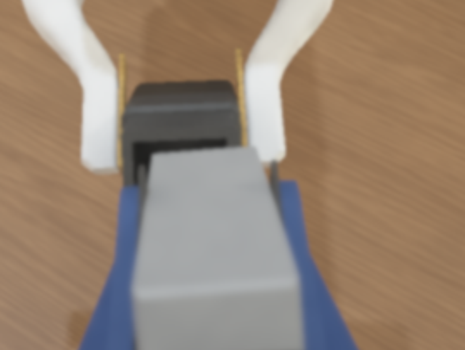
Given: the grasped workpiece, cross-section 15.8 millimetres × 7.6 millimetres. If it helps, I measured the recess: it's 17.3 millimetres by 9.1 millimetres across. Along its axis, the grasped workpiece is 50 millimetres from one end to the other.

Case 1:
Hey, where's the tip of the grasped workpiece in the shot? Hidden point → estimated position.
x=206, y=173

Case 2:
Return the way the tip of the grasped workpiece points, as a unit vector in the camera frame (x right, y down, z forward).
[-0.01, -0.08, 1.00]

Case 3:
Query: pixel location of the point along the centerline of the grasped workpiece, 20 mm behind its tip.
x=209, y=217

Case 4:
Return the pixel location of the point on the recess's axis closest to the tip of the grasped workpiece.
x=176, y=201

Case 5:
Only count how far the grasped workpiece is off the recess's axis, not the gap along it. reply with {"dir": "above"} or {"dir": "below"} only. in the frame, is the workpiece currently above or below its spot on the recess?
{"dir": "above"}

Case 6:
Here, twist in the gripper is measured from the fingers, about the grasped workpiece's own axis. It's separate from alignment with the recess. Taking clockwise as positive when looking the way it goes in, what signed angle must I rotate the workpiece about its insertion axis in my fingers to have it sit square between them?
2°

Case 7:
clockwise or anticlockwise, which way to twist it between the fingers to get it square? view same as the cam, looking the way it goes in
clockwise

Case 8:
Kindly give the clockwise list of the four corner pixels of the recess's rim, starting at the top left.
x=131, y=141, x=226, y=137, x=228, y=187, x=134, y=191

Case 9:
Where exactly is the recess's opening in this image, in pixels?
x=180, y=164

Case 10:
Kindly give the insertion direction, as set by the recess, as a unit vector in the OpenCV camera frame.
[0.01, -0.05, 1.00]

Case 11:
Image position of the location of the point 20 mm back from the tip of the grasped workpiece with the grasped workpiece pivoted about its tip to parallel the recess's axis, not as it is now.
x=207, y=212

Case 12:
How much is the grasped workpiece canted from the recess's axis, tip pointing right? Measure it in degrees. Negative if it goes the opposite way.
-1

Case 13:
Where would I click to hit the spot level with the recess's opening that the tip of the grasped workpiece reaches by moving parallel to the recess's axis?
x=205, y=140

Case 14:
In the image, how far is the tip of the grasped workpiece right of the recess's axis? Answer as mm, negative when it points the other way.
4.5

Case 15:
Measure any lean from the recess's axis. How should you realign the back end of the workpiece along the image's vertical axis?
Tilt it up

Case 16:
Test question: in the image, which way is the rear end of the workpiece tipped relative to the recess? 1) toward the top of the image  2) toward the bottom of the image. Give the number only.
2

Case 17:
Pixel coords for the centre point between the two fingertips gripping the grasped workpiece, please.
x=209, y=193

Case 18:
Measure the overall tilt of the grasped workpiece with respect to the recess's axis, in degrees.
2
